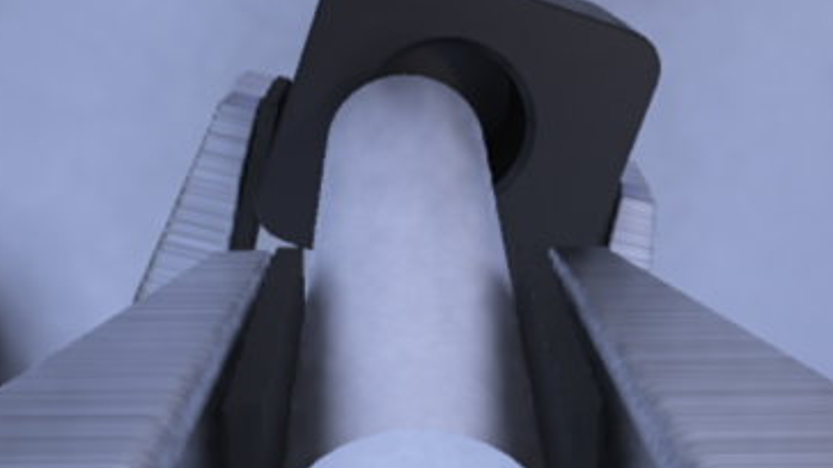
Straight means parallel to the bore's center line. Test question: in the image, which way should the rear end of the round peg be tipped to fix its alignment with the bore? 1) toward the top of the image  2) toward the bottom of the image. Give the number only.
1
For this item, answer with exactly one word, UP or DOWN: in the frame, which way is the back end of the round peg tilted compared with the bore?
DOWN
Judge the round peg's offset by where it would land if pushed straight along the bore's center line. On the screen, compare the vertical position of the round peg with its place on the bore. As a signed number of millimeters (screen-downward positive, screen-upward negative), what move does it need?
-0.9 mm
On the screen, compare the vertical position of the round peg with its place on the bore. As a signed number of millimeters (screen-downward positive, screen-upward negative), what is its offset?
+0.9 mm
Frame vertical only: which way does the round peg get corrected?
Toward the top
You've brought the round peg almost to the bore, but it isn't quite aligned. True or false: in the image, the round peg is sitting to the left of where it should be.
True
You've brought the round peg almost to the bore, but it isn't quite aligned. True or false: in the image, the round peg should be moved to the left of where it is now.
False
